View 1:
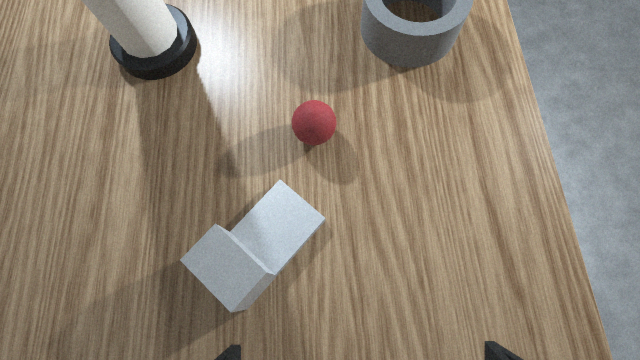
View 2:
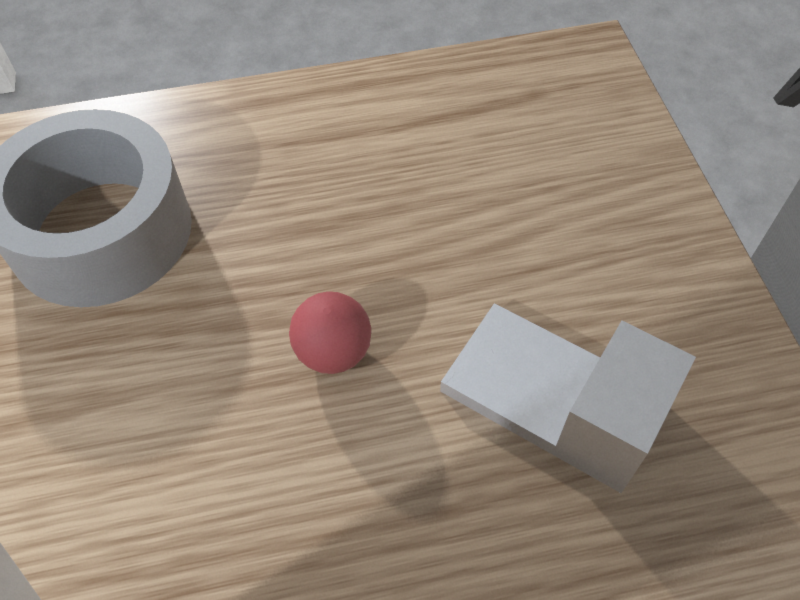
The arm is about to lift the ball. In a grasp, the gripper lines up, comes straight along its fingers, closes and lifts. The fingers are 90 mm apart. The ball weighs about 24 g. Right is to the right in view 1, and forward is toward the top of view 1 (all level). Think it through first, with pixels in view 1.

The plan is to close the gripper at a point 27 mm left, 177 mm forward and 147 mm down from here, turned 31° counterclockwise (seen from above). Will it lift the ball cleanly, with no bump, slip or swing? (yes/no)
Open fingertips: (271, 142) and (353, 96)
Their height above the table: 27 mm
Way in: clear.
The fingers overlap it by 17 mm from their tips.
Width at the pads: 41 mm
Once gripped, the pads press on it about 10° from head-on.
Weight: about 24 g
Center of mass: (314, 122)
The pads can hold that.
Answer: yes
